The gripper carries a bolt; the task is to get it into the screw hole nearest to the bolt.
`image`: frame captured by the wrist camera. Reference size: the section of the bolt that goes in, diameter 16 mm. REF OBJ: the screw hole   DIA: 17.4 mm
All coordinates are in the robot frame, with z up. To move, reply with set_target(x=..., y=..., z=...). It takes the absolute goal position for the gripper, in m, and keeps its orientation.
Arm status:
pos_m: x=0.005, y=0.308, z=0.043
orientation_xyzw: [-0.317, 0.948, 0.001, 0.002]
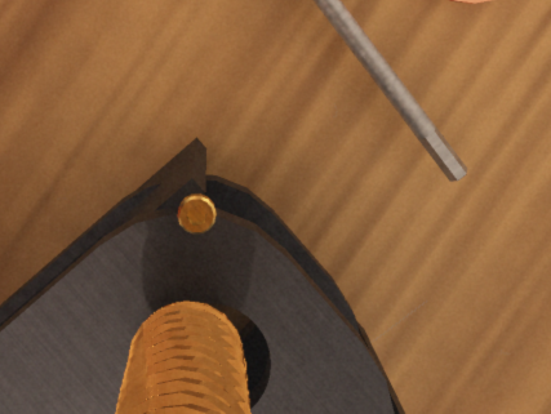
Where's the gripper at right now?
x=0.005, y=0.308, z=0.043
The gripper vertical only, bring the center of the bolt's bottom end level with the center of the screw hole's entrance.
set_target(x=0.005, y=0.308, z=0.039)
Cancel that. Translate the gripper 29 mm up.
set_target(x=0.005, y=0.308, z=0.072)
